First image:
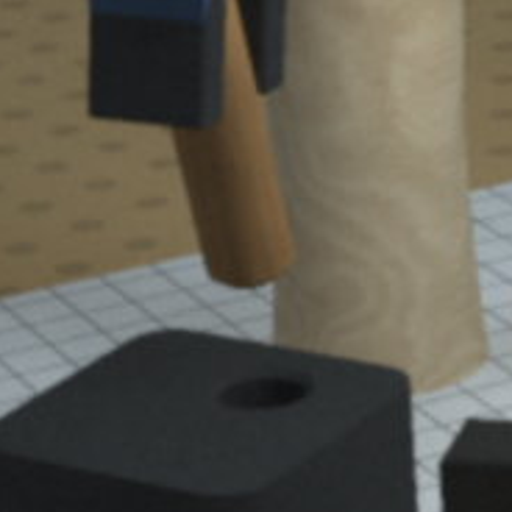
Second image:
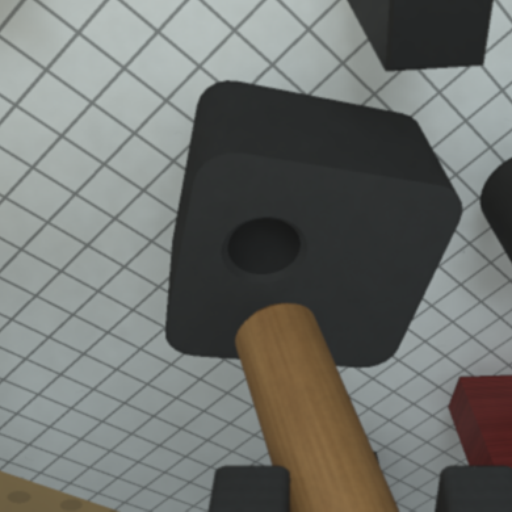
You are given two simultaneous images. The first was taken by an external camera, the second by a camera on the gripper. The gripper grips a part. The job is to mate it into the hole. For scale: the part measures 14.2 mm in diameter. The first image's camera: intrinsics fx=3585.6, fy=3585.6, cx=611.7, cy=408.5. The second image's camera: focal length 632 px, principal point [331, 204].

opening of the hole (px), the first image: [261, 388]
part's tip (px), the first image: [253, 272]
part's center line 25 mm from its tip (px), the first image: [219, 135]
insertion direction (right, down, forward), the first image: [0.03, 0.92, 0.40]
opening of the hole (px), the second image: [264, 251]
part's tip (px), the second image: [272, 324]
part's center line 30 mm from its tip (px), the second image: [332, 484]
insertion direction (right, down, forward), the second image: [-0.15, -0.58, 0.80]
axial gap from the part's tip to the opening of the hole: 20.0 mm
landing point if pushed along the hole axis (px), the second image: [265, 250]
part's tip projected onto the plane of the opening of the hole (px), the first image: [262, 388]
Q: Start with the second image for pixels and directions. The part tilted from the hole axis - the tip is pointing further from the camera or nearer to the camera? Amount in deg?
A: nearer, 5 degrees
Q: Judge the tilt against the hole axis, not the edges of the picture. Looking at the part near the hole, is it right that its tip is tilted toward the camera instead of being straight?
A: Yes
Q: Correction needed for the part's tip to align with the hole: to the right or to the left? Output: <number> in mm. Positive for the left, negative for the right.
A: 0.0
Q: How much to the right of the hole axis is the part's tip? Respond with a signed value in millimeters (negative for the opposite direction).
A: 0.0
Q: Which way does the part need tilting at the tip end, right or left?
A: Right
